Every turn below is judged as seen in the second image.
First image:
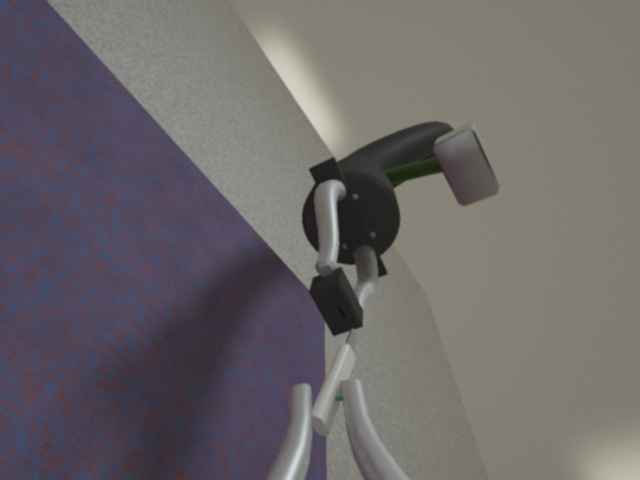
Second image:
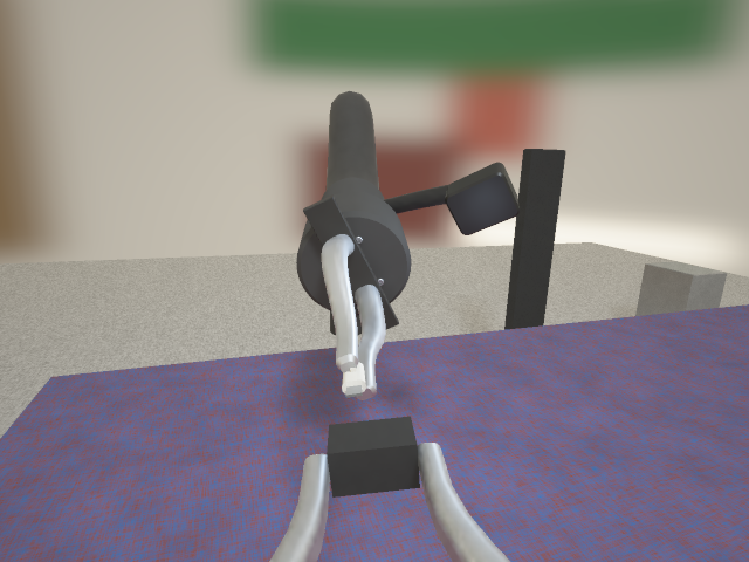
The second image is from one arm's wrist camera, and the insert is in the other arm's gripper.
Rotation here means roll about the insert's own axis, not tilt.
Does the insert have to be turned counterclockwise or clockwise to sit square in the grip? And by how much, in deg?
Counterclockwise, 21 degrees
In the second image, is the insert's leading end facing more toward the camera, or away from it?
Toward
